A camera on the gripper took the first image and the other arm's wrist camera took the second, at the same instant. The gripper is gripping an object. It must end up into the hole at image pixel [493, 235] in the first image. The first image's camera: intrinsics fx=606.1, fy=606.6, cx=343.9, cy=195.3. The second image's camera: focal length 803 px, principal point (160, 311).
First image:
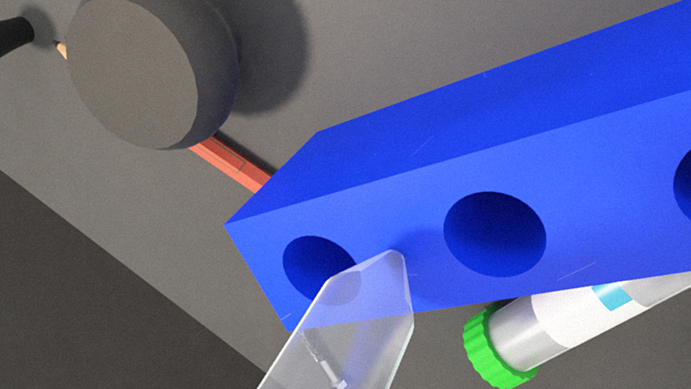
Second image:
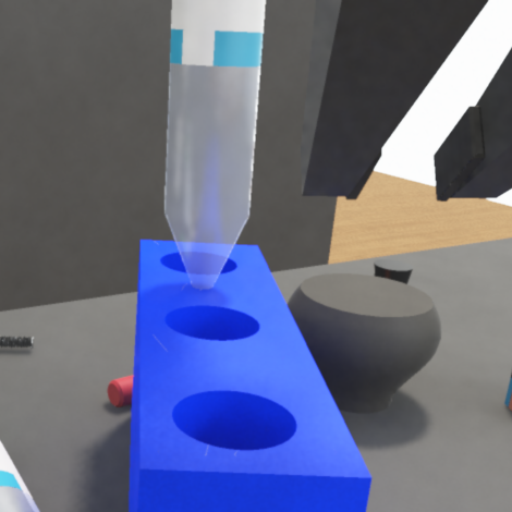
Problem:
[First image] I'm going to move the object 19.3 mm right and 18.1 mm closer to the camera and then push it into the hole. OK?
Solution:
Yes. It's already straight, so go ahead.
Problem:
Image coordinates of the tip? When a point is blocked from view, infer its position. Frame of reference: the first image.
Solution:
(393, 258)
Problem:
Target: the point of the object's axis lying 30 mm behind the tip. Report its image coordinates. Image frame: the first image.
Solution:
(350, 342)
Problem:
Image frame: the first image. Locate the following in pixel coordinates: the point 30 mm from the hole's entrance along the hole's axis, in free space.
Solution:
(466, 321)
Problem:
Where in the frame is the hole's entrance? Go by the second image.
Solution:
(212, 322)
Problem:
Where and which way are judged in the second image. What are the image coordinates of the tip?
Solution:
(202, 286)
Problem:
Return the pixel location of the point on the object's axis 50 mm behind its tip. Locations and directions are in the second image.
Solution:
(213, 98)
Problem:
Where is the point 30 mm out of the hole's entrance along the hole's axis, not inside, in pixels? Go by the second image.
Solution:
(222, 201)
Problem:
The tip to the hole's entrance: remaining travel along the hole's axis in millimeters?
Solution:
0.2 mm
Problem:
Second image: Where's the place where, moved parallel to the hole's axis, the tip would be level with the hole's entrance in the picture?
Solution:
(202, 287)
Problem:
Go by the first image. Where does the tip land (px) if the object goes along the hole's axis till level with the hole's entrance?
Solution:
(394, 258)
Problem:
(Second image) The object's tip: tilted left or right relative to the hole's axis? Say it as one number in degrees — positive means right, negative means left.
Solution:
+1
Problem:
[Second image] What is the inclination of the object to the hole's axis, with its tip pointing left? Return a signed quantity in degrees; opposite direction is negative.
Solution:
-1
